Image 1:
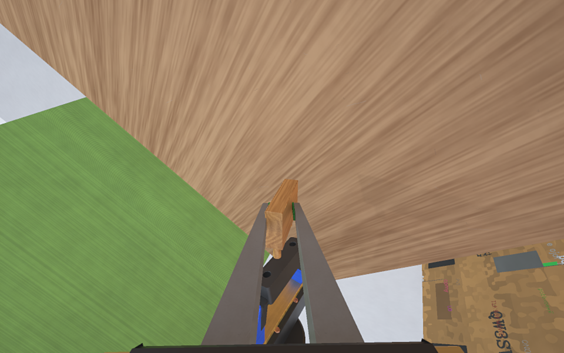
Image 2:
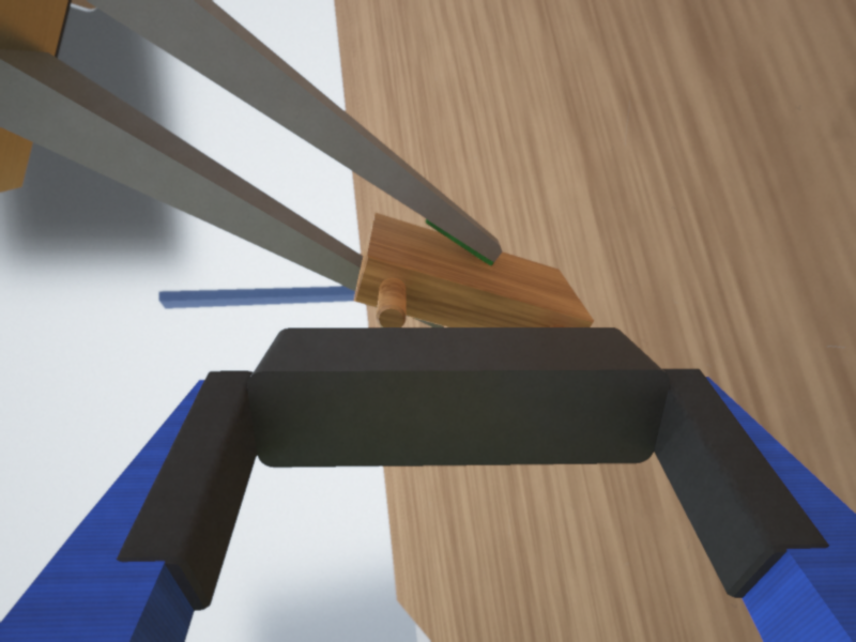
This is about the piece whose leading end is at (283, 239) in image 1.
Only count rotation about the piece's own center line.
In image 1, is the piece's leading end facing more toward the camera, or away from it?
away
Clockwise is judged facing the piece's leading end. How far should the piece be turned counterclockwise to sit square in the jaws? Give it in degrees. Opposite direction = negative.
-15.0
